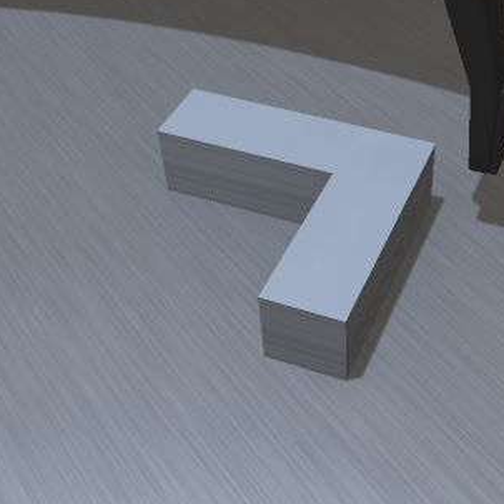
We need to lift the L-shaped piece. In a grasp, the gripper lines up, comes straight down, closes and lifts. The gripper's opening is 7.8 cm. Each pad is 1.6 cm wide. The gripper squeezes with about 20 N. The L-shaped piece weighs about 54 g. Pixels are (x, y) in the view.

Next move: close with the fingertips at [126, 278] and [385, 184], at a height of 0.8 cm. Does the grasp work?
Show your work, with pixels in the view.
Way in: a finger hits the L-shaped piece at [374, 130].
Answer: No.
